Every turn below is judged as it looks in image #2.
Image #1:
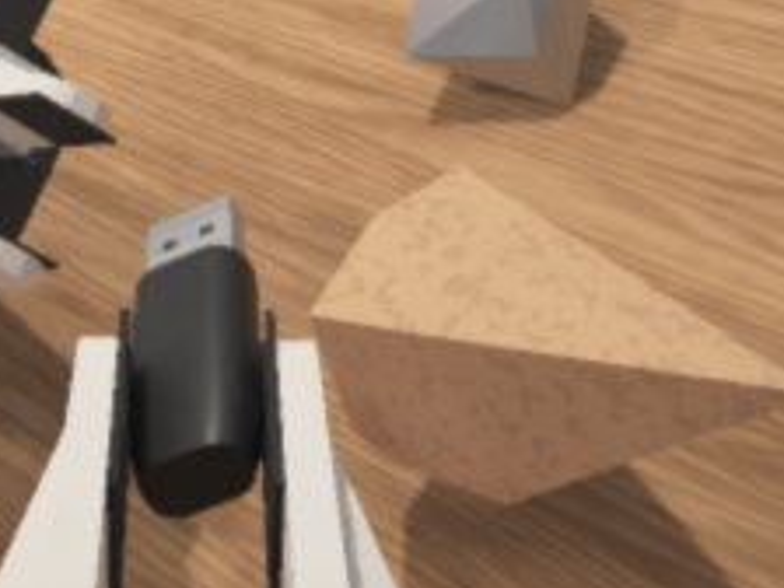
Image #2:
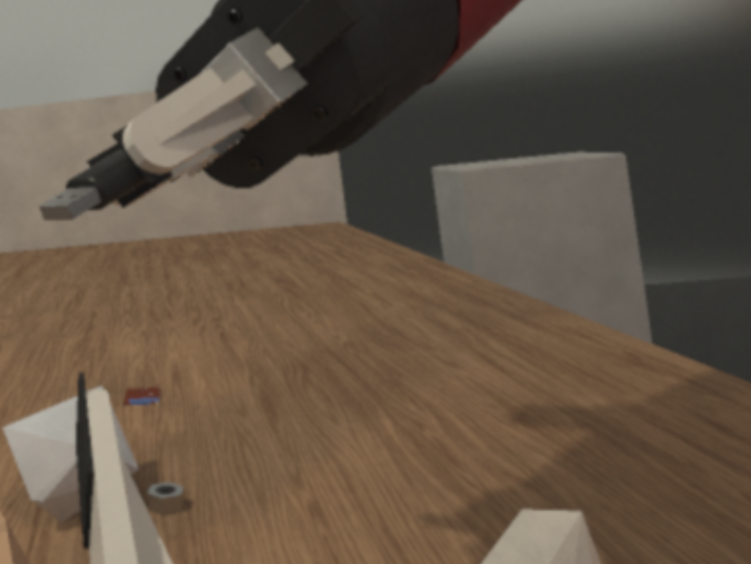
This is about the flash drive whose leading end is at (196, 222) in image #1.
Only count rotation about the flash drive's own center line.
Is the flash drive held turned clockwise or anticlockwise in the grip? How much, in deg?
27.8 degrees clockwise
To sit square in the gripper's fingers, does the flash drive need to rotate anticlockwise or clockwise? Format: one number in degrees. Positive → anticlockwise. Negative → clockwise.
+27.8
